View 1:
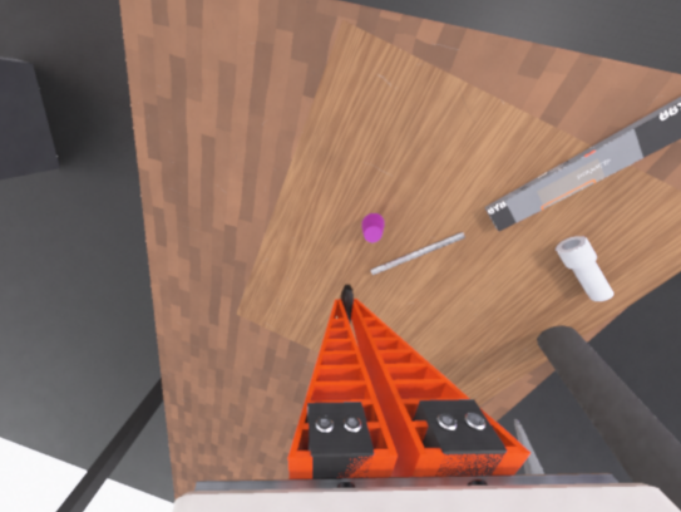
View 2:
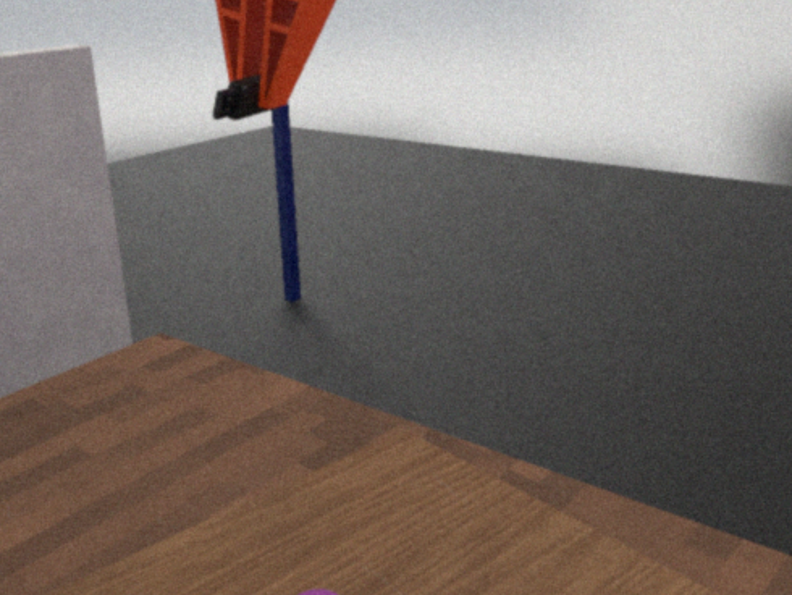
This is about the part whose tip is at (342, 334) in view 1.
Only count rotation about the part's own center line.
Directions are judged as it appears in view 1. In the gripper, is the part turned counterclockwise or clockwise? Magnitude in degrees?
6° counterclockwise

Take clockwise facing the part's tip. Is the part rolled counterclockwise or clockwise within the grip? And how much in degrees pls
6° clockwise
